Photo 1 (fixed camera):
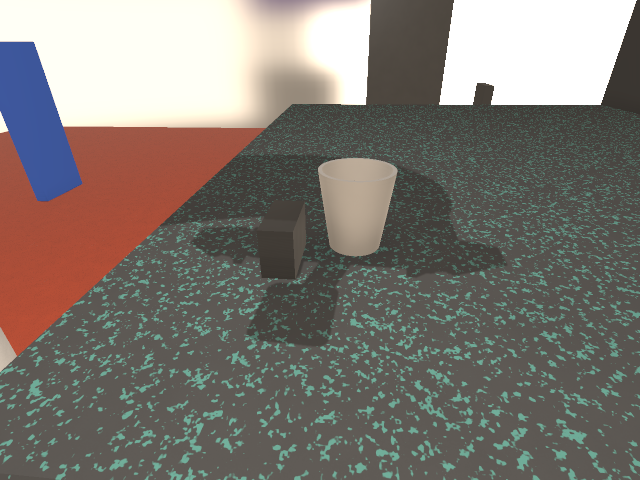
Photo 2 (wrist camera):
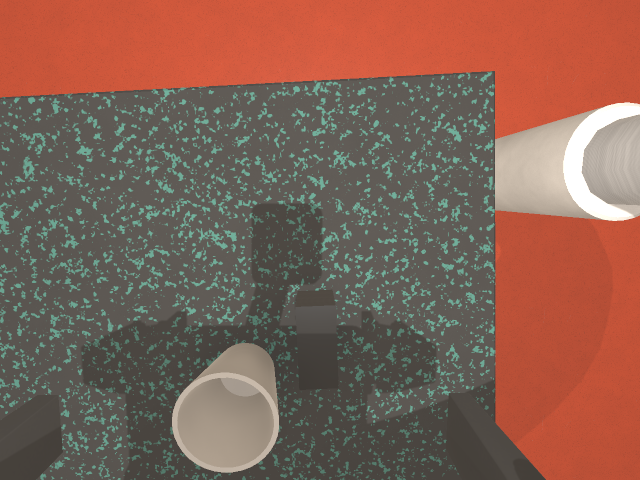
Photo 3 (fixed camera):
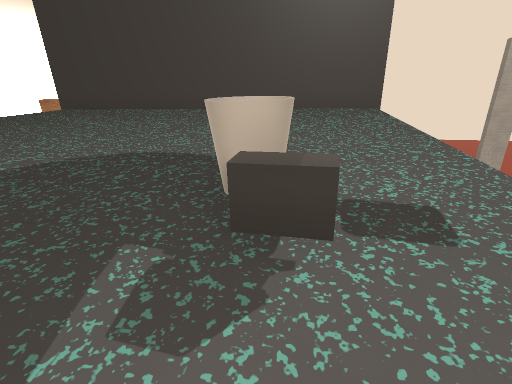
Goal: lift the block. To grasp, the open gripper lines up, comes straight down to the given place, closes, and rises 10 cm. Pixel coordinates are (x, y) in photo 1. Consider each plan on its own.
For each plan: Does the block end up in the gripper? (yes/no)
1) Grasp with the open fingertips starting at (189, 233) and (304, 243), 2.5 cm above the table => yes
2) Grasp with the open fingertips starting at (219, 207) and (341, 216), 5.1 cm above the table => no
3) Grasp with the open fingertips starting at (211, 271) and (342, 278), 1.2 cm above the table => no
